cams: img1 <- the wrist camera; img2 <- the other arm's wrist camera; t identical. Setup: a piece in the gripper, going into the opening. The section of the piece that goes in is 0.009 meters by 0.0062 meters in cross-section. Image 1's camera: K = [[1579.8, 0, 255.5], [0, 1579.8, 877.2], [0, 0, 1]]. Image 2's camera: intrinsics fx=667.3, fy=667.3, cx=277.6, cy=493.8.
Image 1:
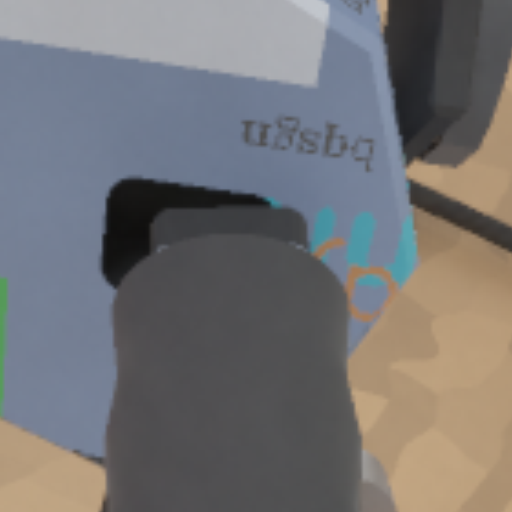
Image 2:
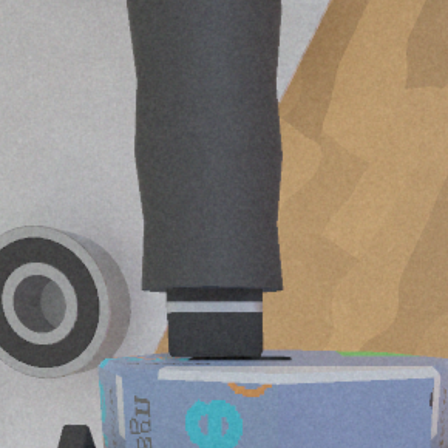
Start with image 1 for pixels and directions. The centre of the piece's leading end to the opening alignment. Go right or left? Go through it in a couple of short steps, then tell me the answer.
Tip at (230, 254), opening at (188, 244)
Gap along the axis ≈ 0.3 mm
Pushed straight in, it lands at (230, 251)
Its miss has a component of 42.0 px right
Scale that way ≈ 16.97 px/mm
Offset = 42.0 / 16.97 = 2.5 mm
Answer: Left
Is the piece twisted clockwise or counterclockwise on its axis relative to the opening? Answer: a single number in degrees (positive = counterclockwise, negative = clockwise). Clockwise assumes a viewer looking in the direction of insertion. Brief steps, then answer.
Across its tip, its midline runs from (157, 255) to (302, 253)
Matched to the opening, that would run from (158, 244) to (301, 263)
So it's rolled about 9° counterclockwise
Answer: 9
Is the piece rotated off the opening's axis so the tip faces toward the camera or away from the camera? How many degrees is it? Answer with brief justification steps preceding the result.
Tip at (230, 254)
20 mm back along its center line: (233, 476)
If it were straight, that would be at (232, 465)
The difference has a component of 11.2 px away from the camera
At about 16.02 px/mm, that's 11.2 / 16.02 = 0.7 mm
Its rear end leans asin(0.7 / 20) = 2° that way, so its tip points toward the camera
Answer: Toward, 2°
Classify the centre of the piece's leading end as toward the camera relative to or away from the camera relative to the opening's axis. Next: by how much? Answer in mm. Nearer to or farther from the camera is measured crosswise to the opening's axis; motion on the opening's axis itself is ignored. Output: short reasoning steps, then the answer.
Image 1: tip at (230, 254), opening at (188, 244)
Image 2: tip at (215, 355), opening at (240, 358)
Let g be the gap along the axis, d the offset away from image 1's camera, and s the offset to the right in image 1
s ≈ 2.5 mm
In image 1 it looks 0.4 mm out along the axis: 0.5 g + 0.87 d - 0.02 s = 0.4
In image 2 it looks 0.3 mm out along the axis: 1.0 g + 0.06 d - 0.01 s = 0.3
Solving: g = 0.3 mm, d = 0.3 mm
Answer: Away, 0.3 mm
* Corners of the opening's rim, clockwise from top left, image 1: (108, 173), (282, 198), (261, 310), (98, 288)
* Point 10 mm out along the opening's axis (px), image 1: (186, 342)
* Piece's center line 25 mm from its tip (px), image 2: (207, 70)
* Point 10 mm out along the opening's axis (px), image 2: (239, 250)
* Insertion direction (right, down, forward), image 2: [0.00, 0.97, 0.26]
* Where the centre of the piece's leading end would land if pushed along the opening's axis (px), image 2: (215, 358)
